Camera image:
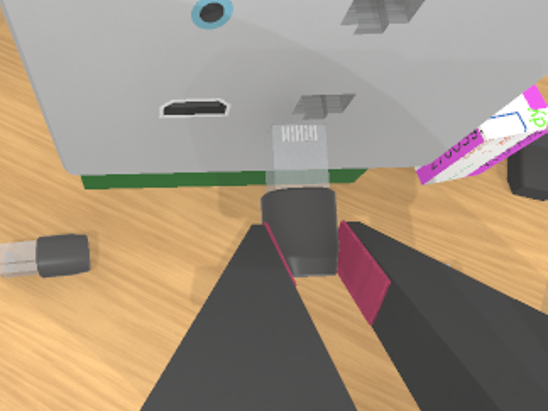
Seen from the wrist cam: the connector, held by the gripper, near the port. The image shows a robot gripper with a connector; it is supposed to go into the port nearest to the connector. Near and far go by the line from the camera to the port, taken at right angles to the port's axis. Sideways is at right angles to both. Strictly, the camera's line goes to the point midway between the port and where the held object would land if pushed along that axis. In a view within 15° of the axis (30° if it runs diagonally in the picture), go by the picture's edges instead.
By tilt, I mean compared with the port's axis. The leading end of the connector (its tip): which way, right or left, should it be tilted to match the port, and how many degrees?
Left, 5°
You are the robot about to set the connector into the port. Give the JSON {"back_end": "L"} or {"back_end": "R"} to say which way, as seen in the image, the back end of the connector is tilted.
{"back_end": "L"}
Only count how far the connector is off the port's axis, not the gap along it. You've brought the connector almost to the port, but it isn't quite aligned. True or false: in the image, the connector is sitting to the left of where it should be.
True
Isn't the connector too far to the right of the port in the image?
No
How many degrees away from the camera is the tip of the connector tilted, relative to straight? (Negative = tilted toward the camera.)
-9°
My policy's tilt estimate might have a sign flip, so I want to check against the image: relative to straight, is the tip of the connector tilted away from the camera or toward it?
The tip is tilted toward the camera.
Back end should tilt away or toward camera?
toward
